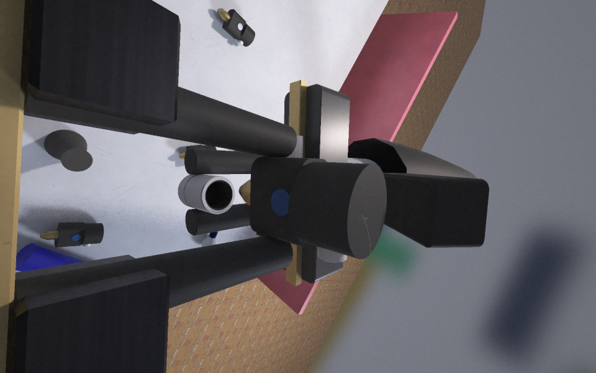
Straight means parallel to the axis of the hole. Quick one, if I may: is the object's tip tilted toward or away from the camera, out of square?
Toward

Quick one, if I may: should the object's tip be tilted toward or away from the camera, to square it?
Away

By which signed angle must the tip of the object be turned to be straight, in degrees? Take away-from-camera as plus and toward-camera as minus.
+3°

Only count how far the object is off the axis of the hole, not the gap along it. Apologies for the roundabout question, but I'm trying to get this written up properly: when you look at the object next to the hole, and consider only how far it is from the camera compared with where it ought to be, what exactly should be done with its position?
Move it closer to the camera

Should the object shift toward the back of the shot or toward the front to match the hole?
Toward the front

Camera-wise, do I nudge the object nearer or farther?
nearer

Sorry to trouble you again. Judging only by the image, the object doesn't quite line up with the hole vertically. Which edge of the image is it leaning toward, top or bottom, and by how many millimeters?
Top, 3.7 mm

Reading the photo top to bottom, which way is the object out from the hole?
Toward the top

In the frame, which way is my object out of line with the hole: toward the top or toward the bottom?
top
